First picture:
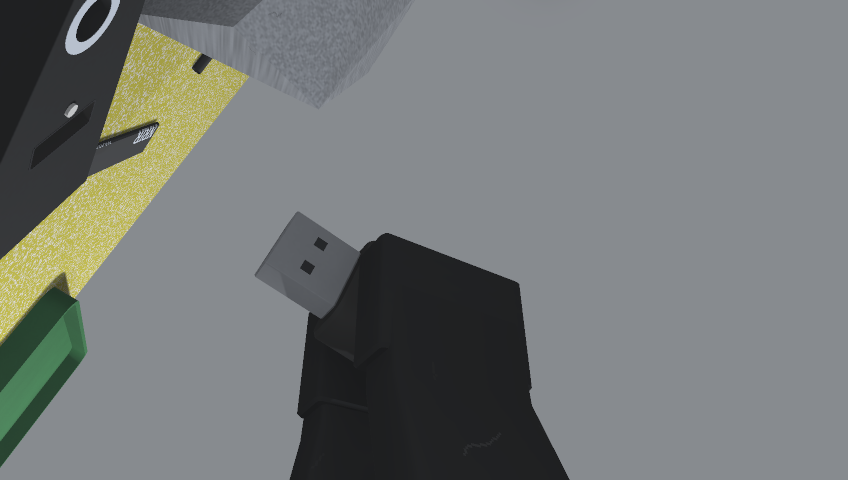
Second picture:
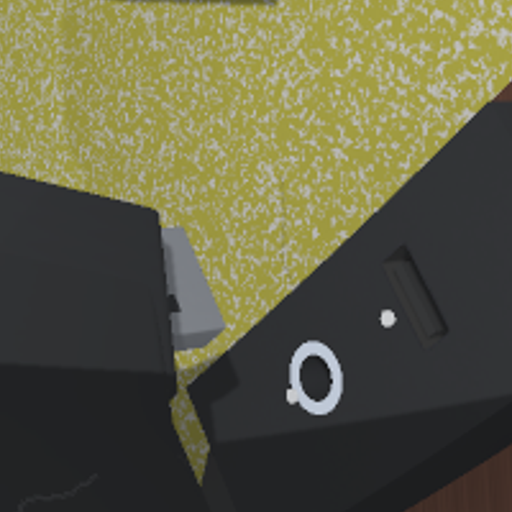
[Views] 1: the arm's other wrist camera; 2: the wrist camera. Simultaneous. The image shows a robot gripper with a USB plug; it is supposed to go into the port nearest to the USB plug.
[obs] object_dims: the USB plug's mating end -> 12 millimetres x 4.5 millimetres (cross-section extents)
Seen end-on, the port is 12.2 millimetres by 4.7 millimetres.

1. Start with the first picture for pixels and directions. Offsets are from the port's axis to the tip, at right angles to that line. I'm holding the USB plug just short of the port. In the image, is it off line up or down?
up
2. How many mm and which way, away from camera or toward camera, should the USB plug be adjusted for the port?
3.4 mm toward the camera.
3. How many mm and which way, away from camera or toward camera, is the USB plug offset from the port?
3.4 mm away from the camera.
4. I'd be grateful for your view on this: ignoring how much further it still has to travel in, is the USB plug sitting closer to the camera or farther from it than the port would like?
farther
